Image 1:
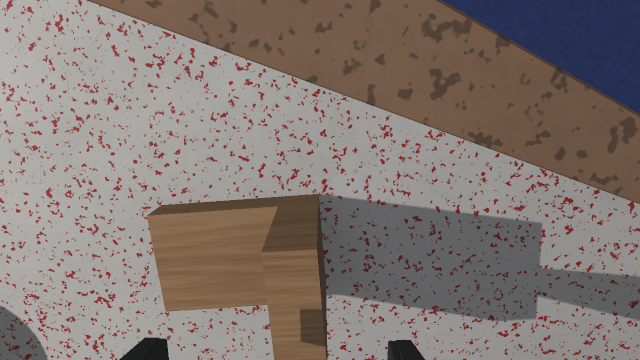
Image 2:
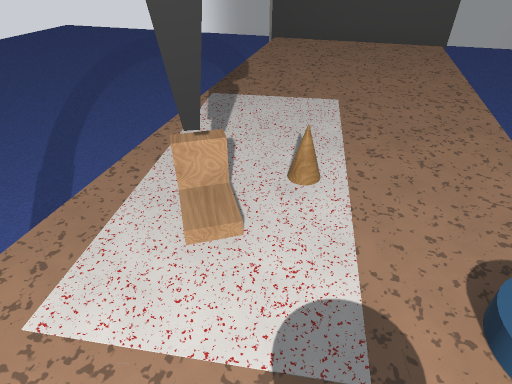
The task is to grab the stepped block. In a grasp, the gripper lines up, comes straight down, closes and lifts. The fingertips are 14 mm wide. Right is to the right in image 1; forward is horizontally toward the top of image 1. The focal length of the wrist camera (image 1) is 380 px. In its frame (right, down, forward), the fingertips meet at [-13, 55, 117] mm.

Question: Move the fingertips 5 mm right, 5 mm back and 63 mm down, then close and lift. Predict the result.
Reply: It's held firmly, and lifts cleanly.

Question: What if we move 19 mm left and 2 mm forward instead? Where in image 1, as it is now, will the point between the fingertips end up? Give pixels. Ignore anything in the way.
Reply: [215, 351]

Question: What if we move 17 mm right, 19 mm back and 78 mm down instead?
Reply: [329, 285]

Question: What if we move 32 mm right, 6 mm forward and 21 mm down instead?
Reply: [374, 301]

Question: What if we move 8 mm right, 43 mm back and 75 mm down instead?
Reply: [311, 328]

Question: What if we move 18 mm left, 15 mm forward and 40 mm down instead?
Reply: [243, 255]

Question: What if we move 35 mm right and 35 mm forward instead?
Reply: [397, 254]
